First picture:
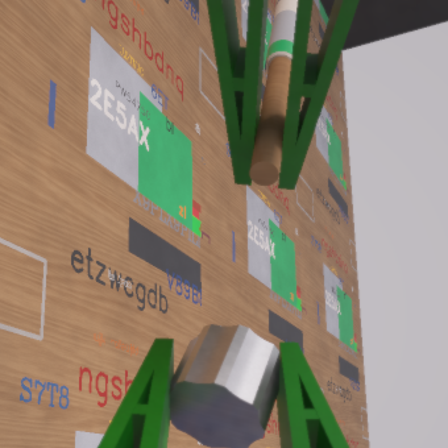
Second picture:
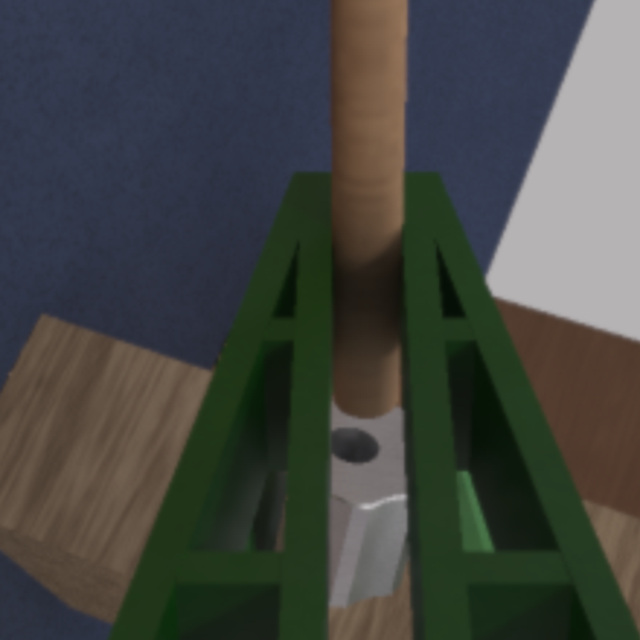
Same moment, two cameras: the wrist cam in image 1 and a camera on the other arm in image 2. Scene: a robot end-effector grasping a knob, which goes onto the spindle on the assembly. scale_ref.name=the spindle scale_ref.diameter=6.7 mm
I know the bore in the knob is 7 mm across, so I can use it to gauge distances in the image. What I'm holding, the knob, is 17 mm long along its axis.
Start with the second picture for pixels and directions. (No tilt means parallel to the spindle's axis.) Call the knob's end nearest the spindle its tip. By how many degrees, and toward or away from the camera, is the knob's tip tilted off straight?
2.7 degrees, away from the camera.

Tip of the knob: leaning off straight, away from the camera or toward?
Away

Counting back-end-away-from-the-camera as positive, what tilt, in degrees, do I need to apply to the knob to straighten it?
2.7 degrees

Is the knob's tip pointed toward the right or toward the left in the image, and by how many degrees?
Toward the right, 10.2°

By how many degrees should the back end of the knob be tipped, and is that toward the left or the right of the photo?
10.2°, toward the right.

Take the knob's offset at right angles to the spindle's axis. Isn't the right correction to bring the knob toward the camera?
Yes

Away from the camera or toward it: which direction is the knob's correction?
Toward the camera.

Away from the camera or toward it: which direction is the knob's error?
Away from the camera.

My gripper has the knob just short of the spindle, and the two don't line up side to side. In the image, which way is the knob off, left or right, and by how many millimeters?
Left, 1 mm
